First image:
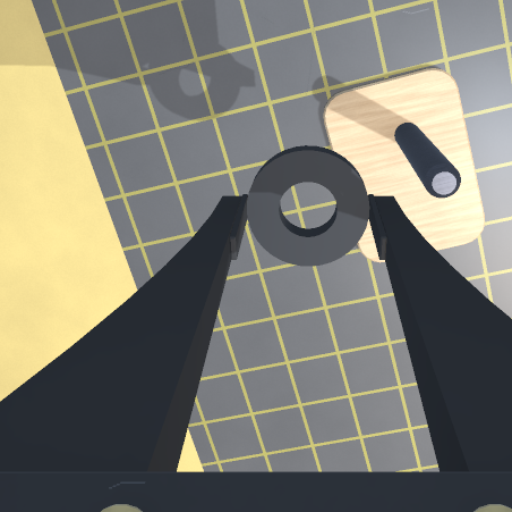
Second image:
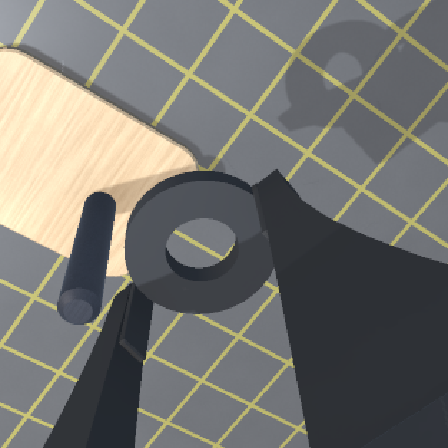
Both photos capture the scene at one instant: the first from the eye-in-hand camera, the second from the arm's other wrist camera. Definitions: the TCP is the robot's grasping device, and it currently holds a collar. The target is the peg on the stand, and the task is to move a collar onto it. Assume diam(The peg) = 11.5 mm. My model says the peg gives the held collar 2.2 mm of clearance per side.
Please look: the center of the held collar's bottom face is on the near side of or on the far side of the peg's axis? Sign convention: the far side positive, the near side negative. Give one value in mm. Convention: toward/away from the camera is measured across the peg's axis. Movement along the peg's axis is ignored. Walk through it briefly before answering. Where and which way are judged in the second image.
The second image: leading end at x=200, y=237, peg at x=78, y=311
The first image: leading end at x=308, y=202, peg at x=444, y=183
Let g be the gap along the axis, d the offset away from the second image's camera, and s the offset to the right in the second image
s ≈ 28.1 mm
In the second image it looks -19.1 mm out along the axis: 0.62 g + 0.78 d - 0.12 s = -19.1
In the first image it looks -33.5 mm across the axis (right is positive): 1.0 d - 0.1 s = -33.5
Solving: g = 13.2 mm, d = -30.7 mm
Answer: -30.7
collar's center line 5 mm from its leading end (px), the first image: x=308, y=209
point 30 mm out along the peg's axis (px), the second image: x=58, y=405
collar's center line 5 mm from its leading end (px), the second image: x=202, y=250
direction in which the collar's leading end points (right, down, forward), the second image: [-0.08, -0.35, 0.93]
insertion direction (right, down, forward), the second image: [-0.08, -0.33, 0.94]
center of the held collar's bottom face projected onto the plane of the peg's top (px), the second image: x=196, y=209
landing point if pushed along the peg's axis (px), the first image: x=309, y=185
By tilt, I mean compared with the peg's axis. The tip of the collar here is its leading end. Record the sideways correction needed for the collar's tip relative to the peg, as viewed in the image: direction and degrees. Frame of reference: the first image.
Right, 2°
